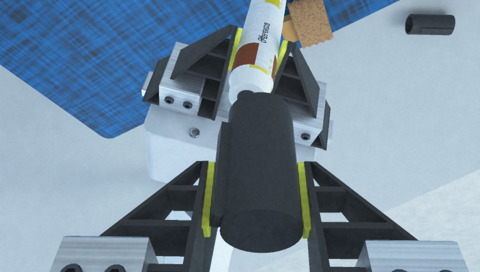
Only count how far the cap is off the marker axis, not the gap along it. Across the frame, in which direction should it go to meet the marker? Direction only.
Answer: left
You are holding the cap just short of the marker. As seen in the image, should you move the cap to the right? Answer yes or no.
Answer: No
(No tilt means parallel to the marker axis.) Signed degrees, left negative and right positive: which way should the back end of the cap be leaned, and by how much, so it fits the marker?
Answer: -7°
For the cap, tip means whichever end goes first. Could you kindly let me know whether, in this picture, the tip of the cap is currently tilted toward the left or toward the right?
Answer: The tip is tilted toward the left.
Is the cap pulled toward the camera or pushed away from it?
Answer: pulled
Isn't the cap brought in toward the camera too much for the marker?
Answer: Yes
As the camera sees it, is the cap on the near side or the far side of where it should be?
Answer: the near side
